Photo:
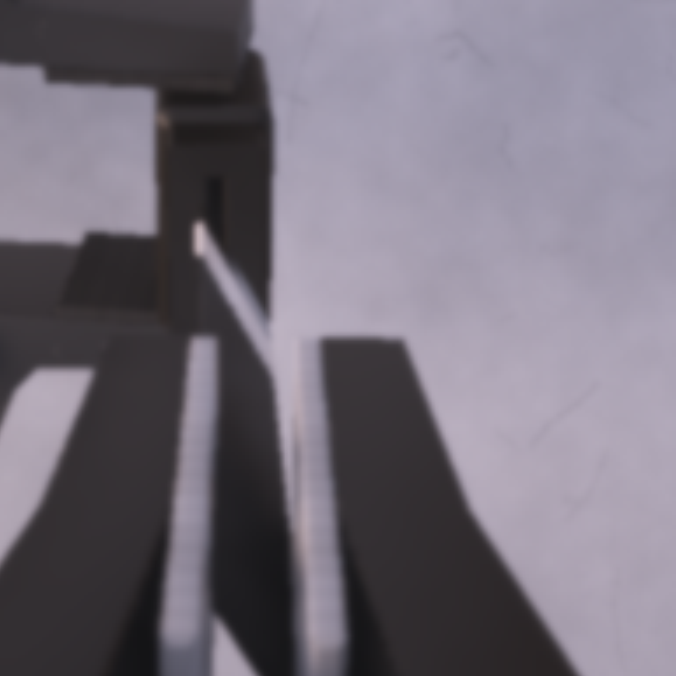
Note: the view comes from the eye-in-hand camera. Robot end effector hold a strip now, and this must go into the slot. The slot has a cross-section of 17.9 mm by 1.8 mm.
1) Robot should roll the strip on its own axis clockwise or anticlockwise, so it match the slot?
clockwise

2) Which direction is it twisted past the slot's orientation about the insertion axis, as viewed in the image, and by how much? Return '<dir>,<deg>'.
counterclockwise,26

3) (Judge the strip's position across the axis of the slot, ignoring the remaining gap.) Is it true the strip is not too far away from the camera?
Yes

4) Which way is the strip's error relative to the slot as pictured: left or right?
Right

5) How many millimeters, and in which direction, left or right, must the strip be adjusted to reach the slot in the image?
1.7 mm, left

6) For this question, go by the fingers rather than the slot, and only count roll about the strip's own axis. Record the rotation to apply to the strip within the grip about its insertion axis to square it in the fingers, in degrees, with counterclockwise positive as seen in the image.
-26°

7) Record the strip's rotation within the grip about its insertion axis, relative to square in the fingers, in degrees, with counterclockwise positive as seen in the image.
+26°

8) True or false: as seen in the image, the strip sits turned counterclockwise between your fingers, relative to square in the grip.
True
